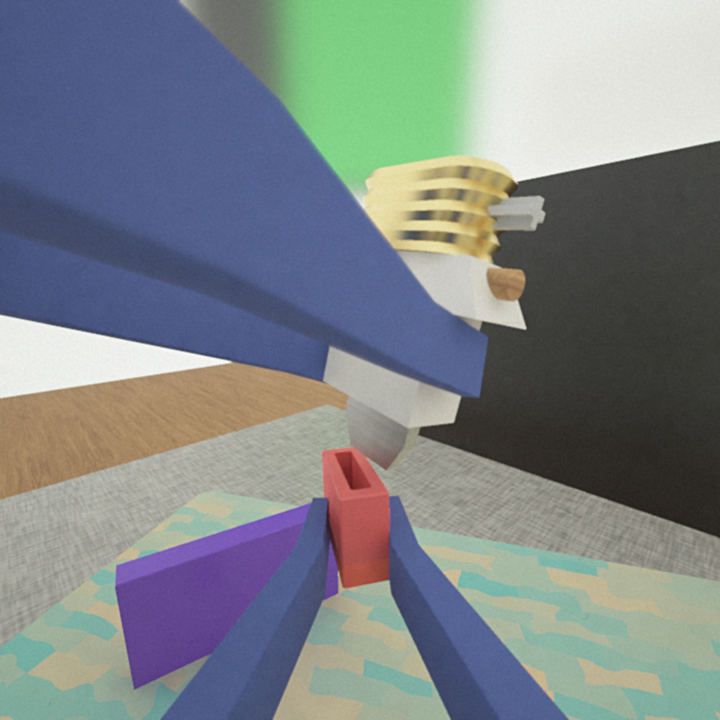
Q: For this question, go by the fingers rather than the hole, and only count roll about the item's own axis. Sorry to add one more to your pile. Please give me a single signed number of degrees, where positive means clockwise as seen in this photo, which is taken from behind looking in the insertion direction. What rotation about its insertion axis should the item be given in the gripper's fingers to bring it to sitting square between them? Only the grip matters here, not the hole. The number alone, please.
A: 2
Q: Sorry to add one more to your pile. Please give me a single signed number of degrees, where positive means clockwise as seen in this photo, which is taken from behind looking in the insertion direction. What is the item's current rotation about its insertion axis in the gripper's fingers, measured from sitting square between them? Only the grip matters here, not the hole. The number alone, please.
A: -2
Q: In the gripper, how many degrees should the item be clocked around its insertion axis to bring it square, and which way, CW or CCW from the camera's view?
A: 2° CW
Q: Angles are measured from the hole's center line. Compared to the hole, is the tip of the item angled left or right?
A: Left.
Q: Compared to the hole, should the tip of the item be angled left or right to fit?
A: Right.
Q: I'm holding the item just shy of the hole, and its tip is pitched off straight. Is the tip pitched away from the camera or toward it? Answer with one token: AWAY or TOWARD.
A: AWAY
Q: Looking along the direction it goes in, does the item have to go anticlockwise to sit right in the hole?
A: No
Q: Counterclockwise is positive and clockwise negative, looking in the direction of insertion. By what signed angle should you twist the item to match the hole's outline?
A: -27°
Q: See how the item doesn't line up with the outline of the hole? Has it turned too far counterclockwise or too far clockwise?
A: counterclockwise
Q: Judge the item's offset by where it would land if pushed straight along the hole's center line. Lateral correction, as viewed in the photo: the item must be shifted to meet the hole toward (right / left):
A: Left
